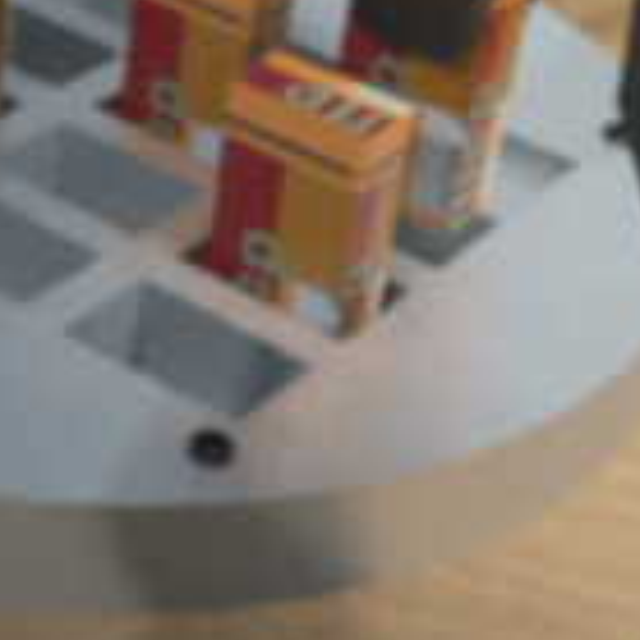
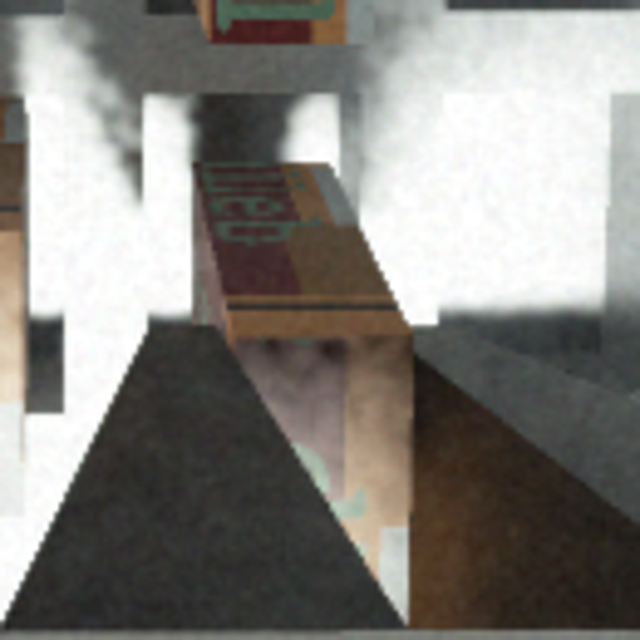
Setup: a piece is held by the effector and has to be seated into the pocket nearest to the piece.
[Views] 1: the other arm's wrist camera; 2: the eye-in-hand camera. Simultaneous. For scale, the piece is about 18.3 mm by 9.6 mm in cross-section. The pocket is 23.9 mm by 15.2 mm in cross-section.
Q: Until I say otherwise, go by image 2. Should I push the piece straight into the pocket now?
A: Yes. It's lined up and straight, so guide it straight in.
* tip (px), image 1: (402, 190)
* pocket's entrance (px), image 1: (387, 207)
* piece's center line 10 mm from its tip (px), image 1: (414, 121)
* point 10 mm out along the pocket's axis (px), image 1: (400, 138)
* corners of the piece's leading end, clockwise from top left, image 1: (318, 176), (360, 149), (486, 205), (446, 235)
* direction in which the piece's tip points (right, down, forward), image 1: [-0.09, 0.88, 0.47]
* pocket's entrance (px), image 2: (251, 256)
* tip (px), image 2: (259, 287)
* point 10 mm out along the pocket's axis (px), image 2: (264, 300)
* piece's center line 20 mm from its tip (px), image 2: (288, 387)
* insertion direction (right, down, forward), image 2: [0.00, -0.20, 0.98]
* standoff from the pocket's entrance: 3.0 mm
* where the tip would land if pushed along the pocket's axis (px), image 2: (255, 274)
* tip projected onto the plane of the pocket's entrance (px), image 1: (398, 211)

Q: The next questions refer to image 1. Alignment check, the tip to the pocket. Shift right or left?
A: left

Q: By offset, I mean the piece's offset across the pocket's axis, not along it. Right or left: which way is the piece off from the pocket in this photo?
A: It's off to the right.
